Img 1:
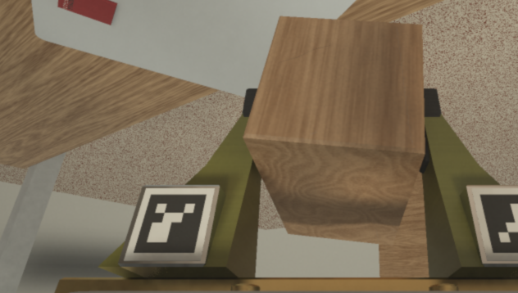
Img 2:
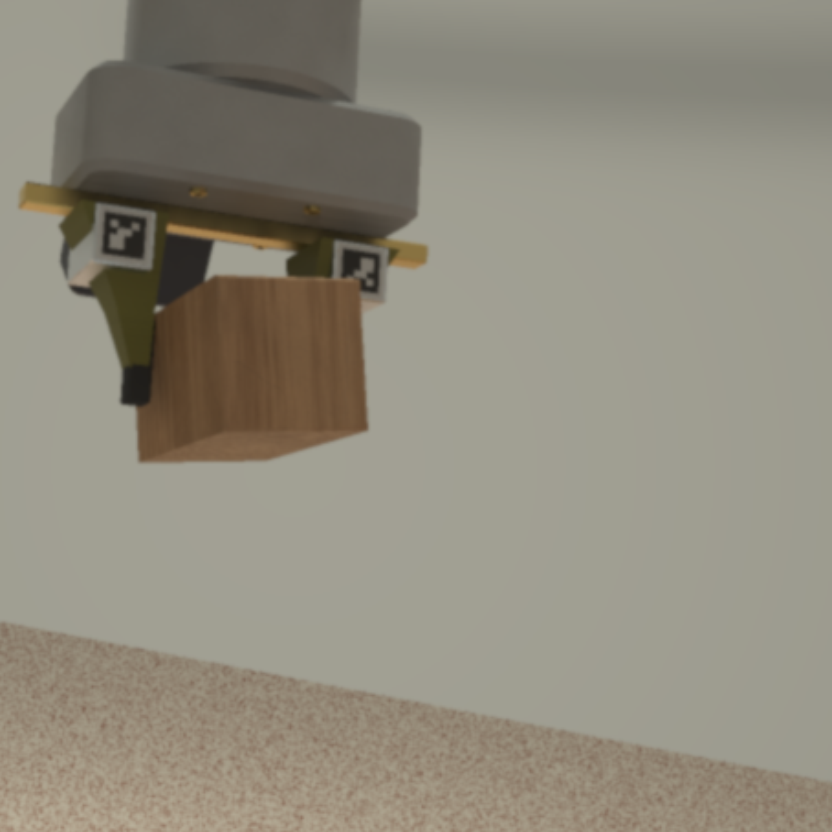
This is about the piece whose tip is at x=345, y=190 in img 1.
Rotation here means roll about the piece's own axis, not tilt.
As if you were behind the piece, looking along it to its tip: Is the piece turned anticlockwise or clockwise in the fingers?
Clockwise
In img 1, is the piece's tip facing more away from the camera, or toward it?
Away
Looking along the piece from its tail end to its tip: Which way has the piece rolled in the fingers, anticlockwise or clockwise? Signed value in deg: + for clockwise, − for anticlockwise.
+7
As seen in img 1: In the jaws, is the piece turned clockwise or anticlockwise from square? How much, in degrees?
Clockwise, 7 deg
